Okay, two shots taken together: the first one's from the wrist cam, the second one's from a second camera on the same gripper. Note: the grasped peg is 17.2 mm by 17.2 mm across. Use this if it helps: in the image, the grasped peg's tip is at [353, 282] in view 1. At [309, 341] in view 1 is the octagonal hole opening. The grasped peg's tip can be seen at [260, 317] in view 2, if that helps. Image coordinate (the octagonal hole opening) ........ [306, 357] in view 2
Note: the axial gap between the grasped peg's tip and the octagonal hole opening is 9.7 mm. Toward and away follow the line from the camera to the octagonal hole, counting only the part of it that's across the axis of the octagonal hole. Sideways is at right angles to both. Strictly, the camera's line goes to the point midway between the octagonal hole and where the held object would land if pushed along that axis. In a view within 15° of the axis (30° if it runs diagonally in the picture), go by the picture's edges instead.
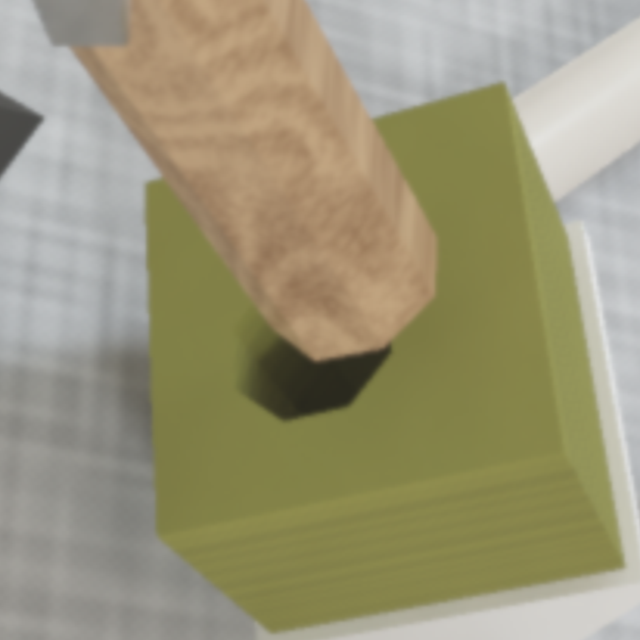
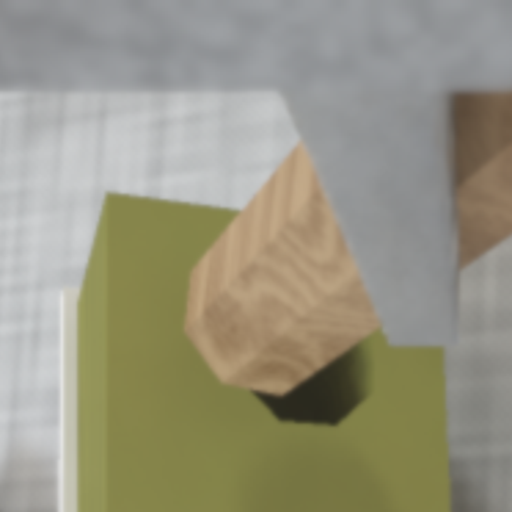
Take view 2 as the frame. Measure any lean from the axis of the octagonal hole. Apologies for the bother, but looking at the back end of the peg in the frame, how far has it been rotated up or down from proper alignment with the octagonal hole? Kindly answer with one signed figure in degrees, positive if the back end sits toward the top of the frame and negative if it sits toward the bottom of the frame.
-8°
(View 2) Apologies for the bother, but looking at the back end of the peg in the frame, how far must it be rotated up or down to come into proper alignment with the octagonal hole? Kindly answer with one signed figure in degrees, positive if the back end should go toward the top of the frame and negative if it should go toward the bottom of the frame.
+8°
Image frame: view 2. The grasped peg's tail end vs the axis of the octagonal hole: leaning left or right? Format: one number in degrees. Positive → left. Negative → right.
-3
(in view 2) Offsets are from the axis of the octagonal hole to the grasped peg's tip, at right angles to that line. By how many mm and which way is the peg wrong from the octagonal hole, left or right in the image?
8.0 mm left
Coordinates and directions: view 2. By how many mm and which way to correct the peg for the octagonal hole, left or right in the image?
8.0 mm right
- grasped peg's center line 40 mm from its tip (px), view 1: [174, 2]
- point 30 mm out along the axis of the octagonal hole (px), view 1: [200, 195]
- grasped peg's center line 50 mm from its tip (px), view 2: [409, 182]
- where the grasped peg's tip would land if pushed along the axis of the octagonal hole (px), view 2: [243, 347]
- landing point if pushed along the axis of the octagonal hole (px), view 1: [382, 327]
